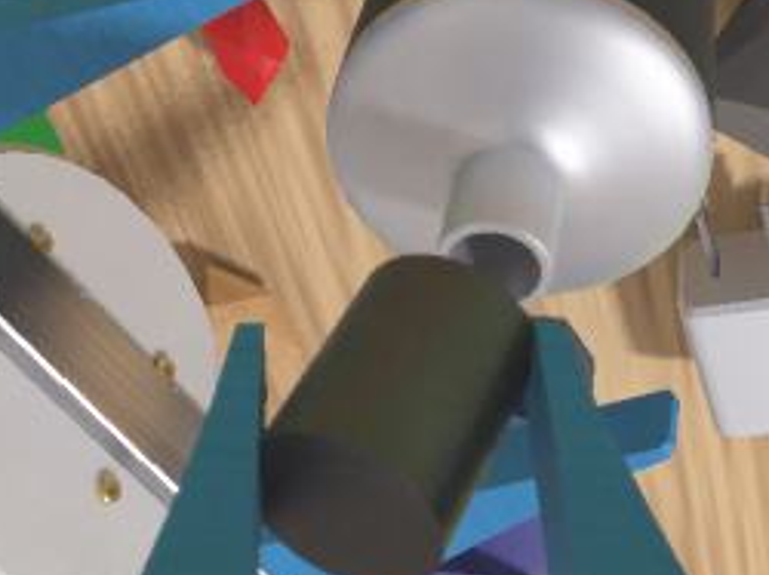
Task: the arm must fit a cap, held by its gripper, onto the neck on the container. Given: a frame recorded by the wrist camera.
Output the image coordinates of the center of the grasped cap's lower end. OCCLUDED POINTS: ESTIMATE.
[447, 328]
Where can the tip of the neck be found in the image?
[492, 269]
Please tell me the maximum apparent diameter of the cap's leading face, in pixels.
192
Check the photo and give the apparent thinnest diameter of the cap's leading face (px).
131
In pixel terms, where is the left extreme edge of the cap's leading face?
[360, 296]
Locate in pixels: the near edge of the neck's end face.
[501, 225]
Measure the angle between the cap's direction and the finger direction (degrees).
25
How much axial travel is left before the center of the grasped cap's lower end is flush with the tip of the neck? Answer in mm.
24.0 mm
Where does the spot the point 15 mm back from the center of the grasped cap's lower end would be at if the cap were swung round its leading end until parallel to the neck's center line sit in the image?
[426, 433]
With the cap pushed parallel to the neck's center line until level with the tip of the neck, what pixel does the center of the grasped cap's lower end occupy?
[476, 191]
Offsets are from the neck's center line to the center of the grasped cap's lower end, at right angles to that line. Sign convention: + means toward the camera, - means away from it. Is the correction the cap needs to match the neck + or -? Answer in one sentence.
The correction is -.
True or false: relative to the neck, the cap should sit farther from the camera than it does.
True
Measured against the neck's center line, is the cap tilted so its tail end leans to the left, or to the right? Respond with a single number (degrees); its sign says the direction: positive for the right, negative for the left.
-13
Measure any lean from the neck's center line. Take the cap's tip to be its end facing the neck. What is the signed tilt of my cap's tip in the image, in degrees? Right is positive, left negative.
13°
